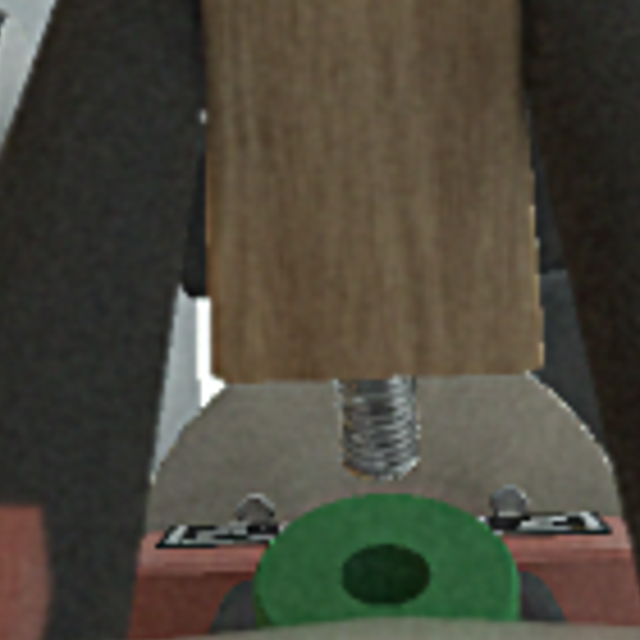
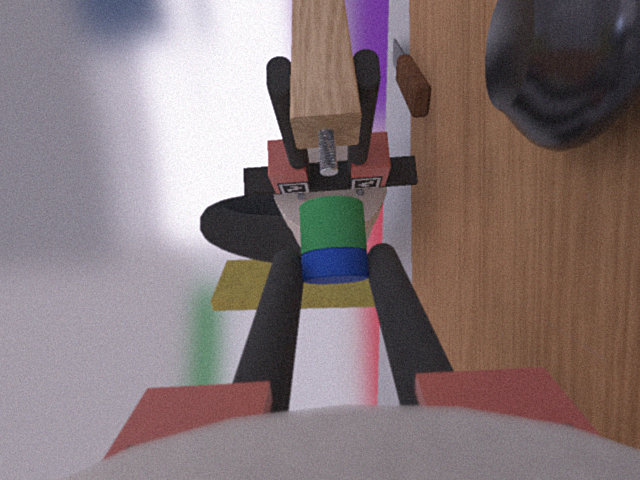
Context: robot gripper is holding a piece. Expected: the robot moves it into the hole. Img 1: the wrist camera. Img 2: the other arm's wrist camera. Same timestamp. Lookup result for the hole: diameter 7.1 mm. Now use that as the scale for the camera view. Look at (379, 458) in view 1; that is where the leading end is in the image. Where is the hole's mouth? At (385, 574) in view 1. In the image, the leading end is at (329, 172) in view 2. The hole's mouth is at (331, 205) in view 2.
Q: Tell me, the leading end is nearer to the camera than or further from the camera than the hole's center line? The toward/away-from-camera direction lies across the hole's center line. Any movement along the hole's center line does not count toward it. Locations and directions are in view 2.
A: Further
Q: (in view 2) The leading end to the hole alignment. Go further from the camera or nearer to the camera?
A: Nearer
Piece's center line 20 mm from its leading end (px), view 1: (370, 221)
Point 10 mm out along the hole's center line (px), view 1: (380, 465)
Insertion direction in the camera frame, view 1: [0.04, 0.95, 0.32]
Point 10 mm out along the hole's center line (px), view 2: (329, 176)
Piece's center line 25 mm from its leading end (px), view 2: (324, 104)
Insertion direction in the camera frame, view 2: [0.06, 0.97, -0.22]
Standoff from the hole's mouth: 11.9 mm
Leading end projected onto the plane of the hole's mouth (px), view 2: (331, 207)
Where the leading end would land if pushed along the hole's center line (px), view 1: (385, 589)
